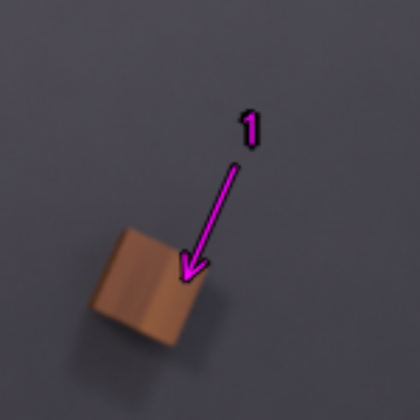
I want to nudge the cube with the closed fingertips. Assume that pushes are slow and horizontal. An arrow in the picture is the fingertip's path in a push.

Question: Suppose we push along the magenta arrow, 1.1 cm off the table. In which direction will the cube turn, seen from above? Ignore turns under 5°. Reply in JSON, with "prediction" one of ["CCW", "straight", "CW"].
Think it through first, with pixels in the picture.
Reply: The push goes from (235, 166) to (185, 278).
In the picture, it goes mostly down.
The center of mass is at (145, 286).
The push's line passes right of the center of mass.
Pushing down, right of the center of mass, turns it clockwise.
Answer: {"prediction": "CW"}
